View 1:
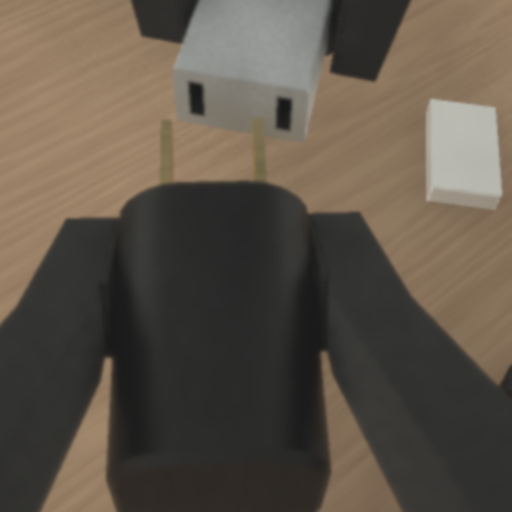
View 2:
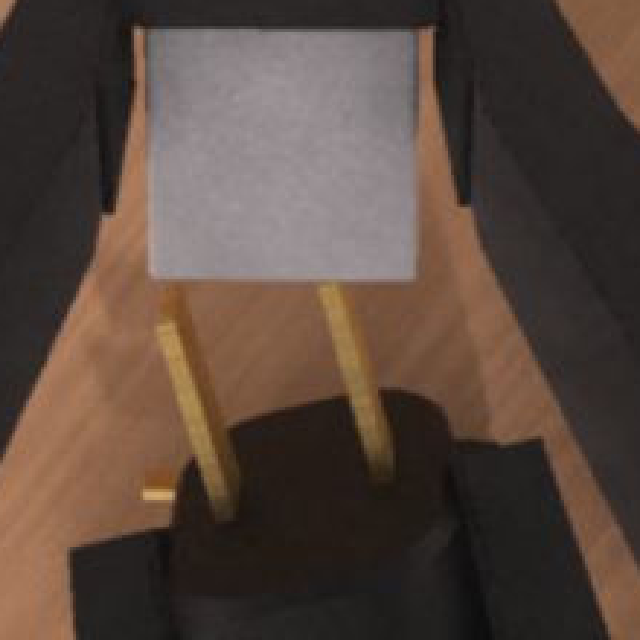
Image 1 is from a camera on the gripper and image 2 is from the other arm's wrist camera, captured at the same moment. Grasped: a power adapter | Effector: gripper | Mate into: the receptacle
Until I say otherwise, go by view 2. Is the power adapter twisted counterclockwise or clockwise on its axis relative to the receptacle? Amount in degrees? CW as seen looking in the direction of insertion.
1° clockwise
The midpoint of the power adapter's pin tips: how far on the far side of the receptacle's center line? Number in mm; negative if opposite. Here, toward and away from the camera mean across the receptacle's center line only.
2.3
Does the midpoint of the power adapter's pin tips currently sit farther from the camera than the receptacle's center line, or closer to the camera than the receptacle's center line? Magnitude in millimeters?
2.3 mm farther
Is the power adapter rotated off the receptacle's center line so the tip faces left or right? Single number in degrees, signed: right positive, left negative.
-15
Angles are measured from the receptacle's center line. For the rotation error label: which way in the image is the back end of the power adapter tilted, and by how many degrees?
Right, 15°
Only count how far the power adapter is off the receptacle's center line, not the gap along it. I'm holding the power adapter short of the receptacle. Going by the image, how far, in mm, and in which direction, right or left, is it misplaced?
3.1 mm, left
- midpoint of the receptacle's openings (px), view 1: (239, 106)
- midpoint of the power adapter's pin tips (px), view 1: (212, 131)
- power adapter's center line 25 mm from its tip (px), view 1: (215, 285)
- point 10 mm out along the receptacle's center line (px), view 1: (223, 161)
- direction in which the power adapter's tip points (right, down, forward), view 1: [-0.04, -0.81, 0.58]
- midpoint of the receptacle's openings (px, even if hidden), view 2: (286, 248)
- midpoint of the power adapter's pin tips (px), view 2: (246, 281)
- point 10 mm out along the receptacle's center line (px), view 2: (287, 370)
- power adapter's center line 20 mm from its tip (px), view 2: (313, 506)
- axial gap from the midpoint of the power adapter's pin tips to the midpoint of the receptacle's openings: 3.6 mm
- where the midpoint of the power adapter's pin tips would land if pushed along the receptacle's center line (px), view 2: (245, 237)
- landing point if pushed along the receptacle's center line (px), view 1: (218, 112)
